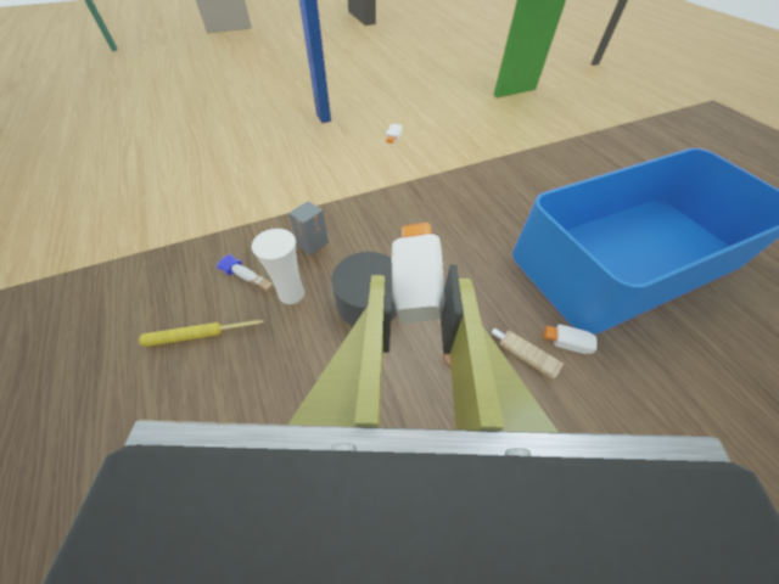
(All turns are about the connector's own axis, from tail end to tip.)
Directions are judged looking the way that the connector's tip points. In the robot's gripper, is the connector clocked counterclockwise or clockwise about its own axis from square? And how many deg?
Counterclockwise, 14.3 degrees
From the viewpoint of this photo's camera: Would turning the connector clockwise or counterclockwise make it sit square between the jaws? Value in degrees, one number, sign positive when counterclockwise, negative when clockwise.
-14.3
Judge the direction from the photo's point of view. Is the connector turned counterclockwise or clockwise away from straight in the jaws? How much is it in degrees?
Counterclockwise, 14.3 degrees
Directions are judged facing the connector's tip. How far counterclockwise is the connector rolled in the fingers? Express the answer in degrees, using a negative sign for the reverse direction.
-14.3
